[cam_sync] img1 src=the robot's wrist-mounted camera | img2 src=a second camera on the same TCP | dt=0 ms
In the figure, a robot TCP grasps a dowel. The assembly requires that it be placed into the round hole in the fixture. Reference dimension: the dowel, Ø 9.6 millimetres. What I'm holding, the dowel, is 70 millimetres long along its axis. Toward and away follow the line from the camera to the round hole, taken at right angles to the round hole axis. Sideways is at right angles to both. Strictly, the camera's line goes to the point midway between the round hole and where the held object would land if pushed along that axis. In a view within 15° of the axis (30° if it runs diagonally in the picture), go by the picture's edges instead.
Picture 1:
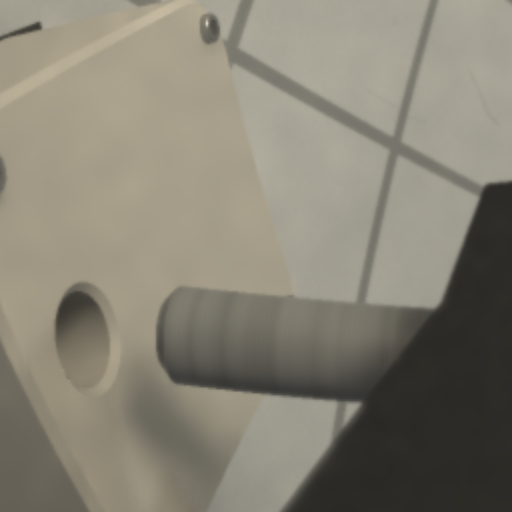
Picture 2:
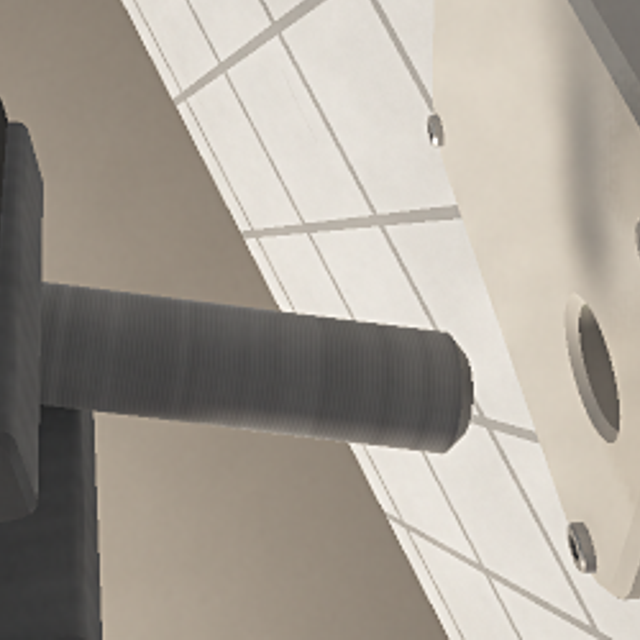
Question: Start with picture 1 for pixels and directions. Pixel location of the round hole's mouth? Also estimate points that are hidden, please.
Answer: [89, 339]
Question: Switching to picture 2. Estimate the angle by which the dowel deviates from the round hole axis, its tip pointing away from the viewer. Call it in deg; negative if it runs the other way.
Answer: 10
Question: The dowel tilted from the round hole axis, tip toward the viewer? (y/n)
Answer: No
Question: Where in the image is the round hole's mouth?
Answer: [590, 366]
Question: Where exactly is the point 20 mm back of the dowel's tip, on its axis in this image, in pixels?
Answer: [220, 364]
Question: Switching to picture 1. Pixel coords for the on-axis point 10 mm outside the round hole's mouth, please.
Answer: [163, 334]
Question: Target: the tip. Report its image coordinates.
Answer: [167, 333]
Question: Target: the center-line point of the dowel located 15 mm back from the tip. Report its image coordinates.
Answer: [309, 348]
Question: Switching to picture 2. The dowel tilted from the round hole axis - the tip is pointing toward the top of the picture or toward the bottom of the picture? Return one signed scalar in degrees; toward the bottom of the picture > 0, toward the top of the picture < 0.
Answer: 13
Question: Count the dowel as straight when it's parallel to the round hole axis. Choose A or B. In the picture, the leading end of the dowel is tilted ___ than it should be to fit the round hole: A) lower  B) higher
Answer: A
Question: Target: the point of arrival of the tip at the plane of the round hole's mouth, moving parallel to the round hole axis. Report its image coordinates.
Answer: [593, 377]
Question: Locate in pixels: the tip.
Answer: [458, 393]
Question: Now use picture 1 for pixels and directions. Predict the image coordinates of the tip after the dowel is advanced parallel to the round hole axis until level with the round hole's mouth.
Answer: [84, 338]
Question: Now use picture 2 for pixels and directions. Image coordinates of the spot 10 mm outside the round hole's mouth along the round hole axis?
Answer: [468, 381]
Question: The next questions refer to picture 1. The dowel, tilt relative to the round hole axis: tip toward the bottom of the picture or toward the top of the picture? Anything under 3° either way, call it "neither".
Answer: Up
